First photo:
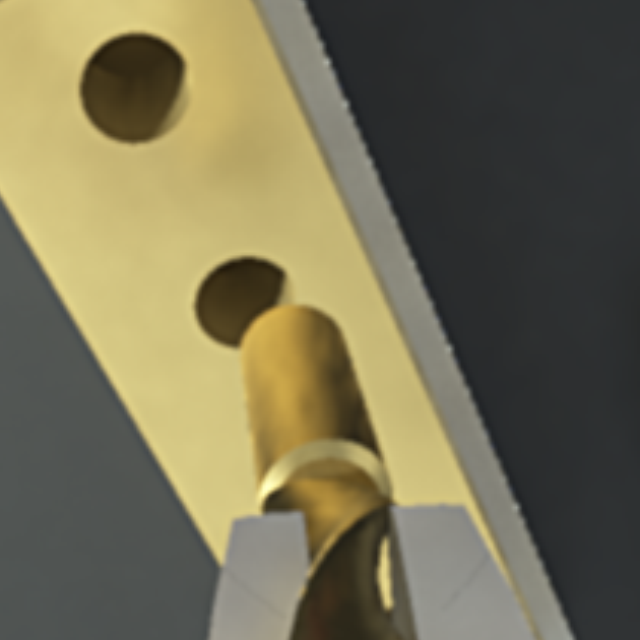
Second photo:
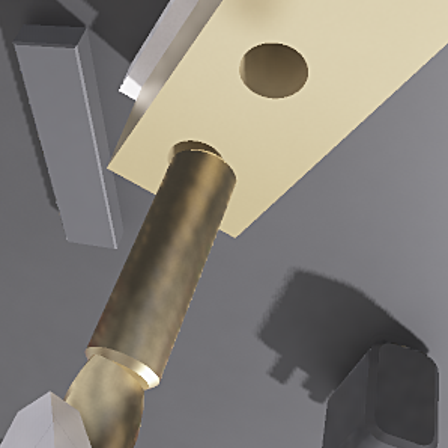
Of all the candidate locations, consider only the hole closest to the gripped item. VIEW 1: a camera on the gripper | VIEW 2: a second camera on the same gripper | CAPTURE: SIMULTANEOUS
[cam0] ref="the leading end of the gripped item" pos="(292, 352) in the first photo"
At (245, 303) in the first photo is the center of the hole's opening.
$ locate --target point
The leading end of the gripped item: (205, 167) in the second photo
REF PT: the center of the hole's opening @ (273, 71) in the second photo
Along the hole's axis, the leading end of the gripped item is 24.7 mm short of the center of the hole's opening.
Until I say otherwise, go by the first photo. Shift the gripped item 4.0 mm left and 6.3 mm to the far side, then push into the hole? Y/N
No. Swing the gripped item's back end 10 deg to the far side, pivoting on its leading end. Then make that move, and guide it straight in.
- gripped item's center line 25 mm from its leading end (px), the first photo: (313, 446)
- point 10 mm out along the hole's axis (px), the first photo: (253, 344)
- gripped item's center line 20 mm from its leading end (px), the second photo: (163, 267)
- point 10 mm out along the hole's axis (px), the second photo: (264, 106)
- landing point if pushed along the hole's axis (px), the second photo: (233, 76)
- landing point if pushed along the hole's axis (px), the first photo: (267, 248)
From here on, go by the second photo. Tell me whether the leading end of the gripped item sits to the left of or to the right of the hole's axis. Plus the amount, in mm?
6.7 mm left
